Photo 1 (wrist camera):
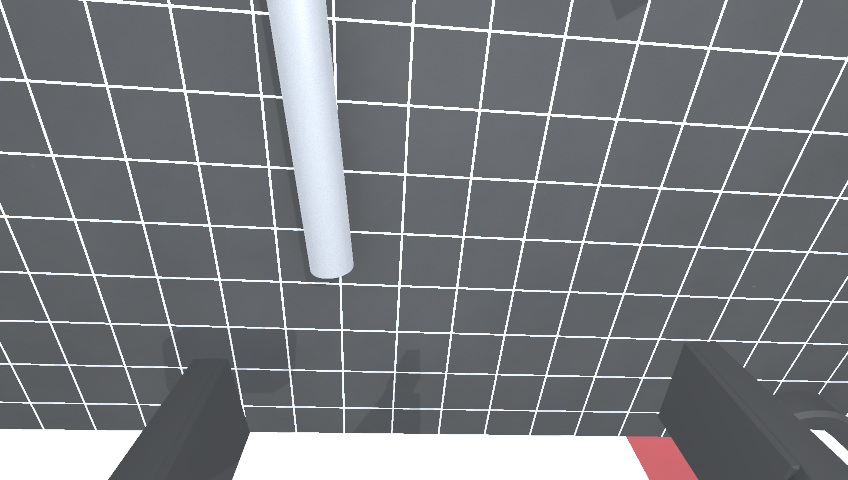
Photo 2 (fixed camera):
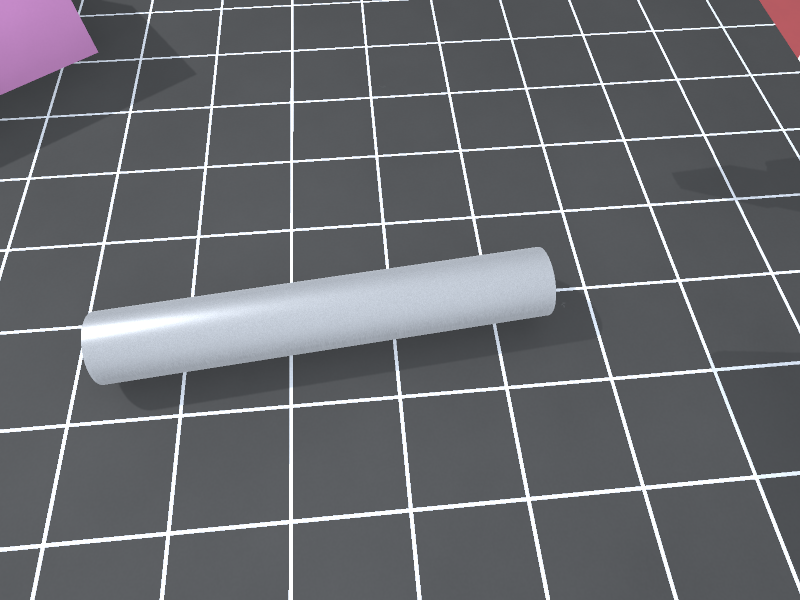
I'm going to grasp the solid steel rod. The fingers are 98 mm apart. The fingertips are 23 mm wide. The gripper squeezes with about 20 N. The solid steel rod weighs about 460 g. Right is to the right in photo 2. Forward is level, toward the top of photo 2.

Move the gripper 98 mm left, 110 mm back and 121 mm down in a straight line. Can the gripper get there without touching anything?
Yes
